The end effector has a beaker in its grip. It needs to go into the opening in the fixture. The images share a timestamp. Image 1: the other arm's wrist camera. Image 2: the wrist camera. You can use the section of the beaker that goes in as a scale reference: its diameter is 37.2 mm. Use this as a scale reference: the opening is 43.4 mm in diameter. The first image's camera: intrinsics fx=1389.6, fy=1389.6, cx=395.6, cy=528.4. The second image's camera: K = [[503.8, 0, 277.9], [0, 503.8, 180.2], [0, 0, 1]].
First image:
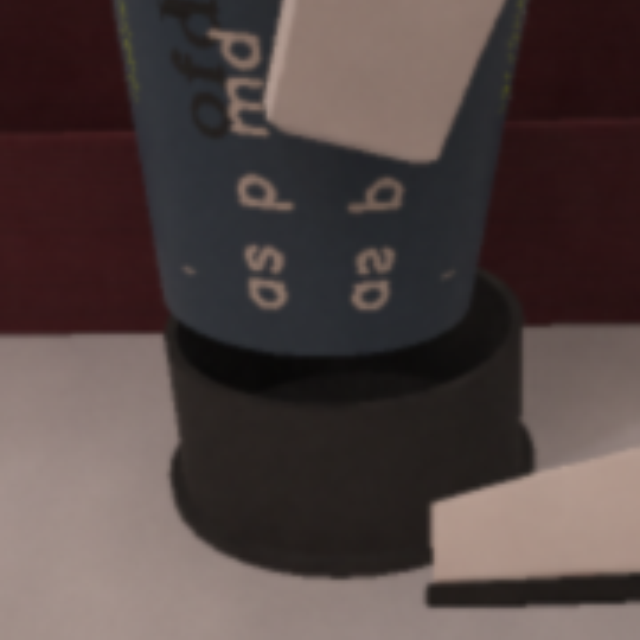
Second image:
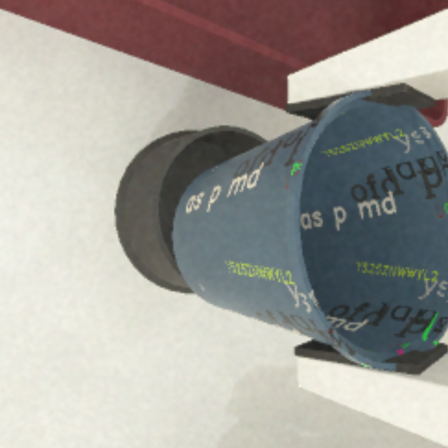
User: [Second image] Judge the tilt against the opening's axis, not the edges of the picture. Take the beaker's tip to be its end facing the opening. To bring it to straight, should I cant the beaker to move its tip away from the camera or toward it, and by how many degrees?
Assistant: Tip away from the camera, 4.8°

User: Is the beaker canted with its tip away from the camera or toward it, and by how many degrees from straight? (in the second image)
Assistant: Tip toward the camera, 4.8°

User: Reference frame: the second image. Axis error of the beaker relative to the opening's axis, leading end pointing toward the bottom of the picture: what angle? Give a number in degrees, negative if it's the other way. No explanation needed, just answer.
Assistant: 2.7

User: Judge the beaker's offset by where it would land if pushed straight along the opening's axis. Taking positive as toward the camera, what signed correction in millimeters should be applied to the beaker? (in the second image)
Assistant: -3.5 mm

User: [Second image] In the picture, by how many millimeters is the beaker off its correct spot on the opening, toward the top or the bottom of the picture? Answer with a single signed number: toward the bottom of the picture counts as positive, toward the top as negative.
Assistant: +7.0 mm
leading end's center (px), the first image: (318, 290)
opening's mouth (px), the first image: (343, 319)
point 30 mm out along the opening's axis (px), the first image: (329, 87)
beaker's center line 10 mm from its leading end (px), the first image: (318, 211)
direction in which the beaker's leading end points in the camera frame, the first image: [-0.04, 0.85, 0.53]
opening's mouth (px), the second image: (233, 208)
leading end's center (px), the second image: (236, 235)
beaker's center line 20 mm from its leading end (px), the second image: (288, 232)
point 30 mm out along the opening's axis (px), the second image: (301, 205)
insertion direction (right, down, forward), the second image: [-0.59, 0.07, 0.81]
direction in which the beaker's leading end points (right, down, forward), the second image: [-0.65, 0.12, 0.75]
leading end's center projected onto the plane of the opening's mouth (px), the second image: (222, 234)
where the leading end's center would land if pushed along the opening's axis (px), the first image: (322, 347)

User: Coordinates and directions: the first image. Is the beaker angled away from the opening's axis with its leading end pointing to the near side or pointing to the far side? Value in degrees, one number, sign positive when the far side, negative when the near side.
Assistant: -3.1

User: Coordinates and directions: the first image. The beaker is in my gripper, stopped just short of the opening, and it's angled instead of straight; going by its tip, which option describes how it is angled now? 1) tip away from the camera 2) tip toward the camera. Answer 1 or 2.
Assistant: 2
